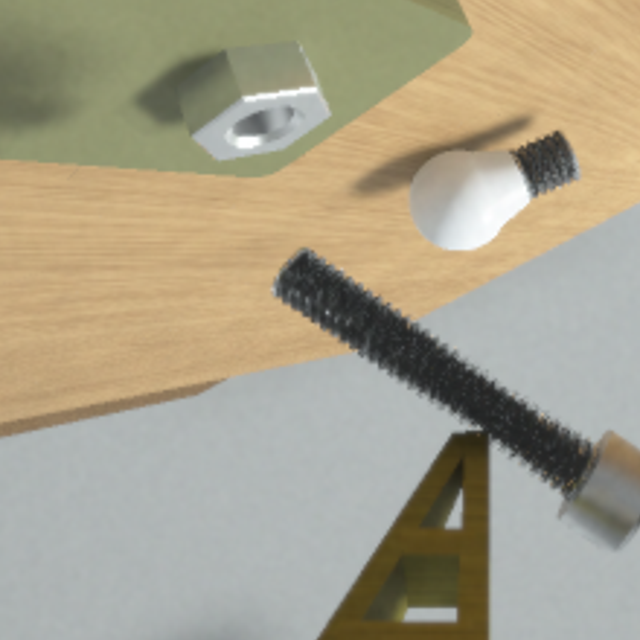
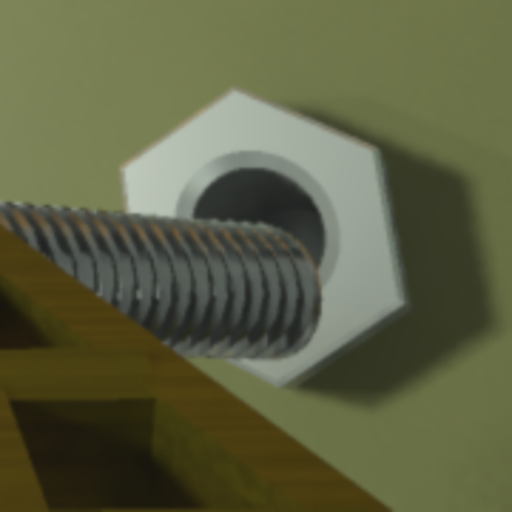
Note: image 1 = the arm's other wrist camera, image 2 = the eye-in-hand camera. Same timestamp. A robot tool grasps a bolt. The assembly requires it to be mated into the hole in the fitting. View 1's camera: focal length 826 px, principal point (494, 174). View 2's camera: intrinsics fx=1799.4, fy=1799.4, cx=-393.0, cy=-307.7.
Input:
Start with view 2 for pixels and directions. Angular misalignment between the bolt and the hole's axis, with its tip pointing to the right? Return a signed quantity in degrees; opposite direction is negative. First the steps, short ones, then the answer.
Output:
Tip at (271, 292)
10 mm back along its center line: (155, 284)
If it were straight, that would be at (250, 280)
The difference has a component of 99.3 px to the left
At about 18.17 px/mm, that's 99.3 / 18.17 = 5.5 mm
Its tail end leans asin(5.5 / 10) = 33° that way, so its tip points to the right
So: 33
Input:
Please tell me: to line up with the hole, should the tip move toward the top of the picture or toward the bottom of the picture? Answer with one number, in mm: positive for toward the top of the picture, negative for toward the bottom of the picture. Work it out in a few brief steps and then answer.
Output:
Tip at (271, 292), hole at (255, 231)
Gap along the axis ≈ 22.7 mm
Pushed straight in, it lands at (308, 312)
Its miss has a component of 83.5 px toward the bottom of the picture
Scale that way ≈ 14.65 px/mm
Offset = 83.5 / 14.65 = 5.7 mm
So: 5.7
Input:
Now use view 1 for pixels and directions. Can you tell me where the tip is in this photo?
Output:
(289, 270)
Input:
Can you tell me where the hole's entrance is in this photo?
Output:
(265, 127)
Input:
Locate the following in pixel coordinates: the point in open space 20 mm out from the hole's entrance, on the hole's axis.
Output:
(311, 251)
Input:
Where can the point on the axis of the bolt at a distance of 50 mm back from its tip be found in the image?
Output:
(616, 495)
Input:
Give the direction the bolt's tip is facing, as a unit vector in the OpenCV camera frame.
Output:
[-0.83, -0.53, 0.15]
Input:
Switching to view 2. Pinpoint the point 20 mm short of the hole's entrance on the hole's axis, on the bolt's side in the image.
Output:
(216, 202)
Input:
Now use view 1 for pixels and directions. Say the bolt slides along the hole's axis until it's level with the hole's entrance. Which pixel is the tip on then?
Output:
(235, 120)
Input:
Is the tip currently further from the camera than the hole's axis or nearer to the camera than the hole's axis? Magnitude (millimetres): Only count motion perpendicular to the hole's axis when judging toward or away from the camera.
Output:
nearer, 5.3 mm
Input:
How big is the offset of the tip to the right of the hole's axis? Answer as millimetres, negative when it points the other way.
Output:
-3.6
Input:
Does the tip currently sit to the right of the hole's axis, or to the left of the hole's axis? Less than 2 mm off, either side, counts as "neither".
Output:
left
